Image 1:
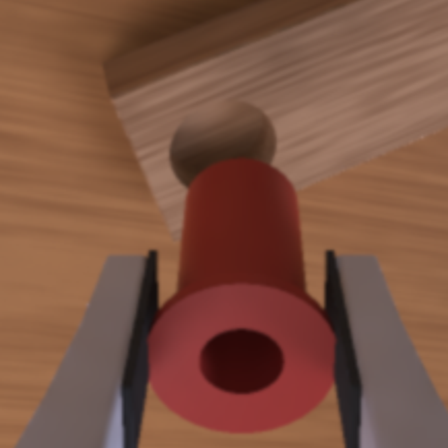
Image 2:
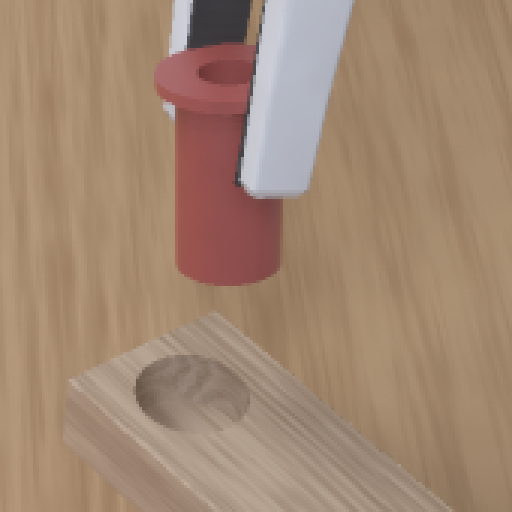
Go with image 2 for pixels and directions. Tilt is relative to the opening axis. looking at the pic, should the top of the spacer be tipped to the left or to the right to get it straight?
right
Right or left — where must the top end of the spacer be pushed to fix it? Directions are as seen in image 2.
It must be pushed to the right.
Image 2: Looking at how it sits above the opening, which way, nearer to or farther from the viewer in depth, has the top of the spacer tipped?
Away from the viewer
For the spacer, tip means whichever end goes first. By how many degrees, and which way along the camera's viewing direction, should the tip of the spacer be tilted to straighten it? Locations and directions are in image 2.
11° away from the camera
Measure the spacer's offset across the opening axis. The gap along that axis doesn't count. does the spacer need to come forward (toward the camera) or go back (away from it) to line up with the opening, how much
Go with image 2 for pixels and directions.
forward, 4.6 mm
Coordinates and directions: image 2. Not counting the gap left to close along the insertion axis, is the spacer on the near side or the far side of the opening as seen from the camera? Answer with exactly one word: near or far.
far
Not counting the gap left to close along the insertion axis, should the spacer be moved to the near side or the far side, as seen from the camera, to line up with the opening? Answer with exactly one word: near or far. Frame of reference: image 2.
near
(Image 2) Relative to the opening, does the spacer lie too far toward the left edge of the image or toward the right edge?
It lies too far toward the right edge.
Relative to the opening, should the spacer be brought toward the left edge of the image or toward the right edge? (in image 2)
It should be brought toward the left edge.
